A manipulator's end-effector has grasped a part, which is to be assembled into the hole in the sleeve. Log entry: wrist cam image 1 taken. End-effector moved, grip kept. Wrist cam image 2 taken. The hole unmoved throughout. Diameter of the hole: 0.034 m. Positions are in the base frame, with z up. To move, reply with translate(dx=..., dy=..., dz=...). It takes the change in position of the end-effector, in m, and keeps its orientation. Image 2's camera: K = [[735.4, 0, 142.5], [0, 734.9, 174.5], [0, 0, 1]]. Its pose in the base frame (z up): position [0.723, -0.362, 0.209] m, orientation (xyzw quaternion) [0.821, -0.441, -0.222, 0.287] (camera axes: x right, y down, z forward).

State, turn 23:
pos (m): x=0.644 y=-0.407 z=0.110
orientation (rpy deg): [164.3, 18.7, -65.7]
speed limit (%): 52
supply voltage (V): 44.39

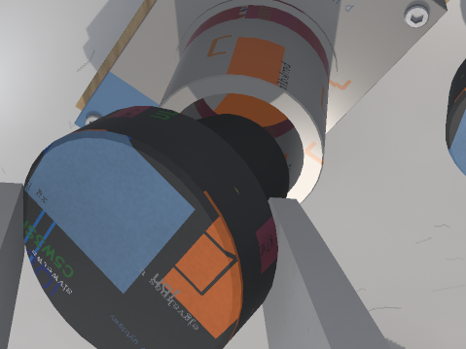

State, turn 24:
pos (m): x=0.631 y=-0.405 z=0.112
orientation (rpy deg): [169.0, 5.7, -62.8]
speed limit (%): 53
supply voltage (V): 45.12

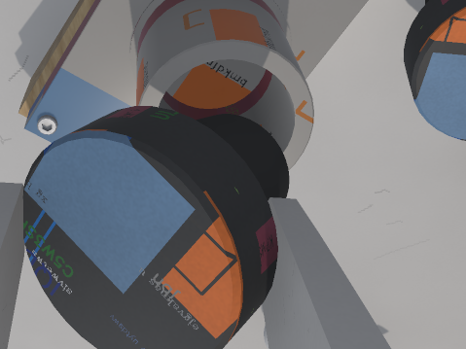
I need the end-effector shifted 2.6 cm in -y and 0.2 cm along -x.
translate(dx=-0.002, dy=-0.026, dz=0.000)

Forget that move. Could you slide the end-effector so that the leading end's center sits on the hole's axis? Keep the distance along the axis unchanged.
translate(dx=0.000, dy=0.000, dz=0.000)

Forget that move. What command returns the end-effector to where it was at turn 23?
translate(dx=0.013, dy=-0.002, dz=-0.002)

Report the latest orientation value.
[169.0, 5.7, -62.8]
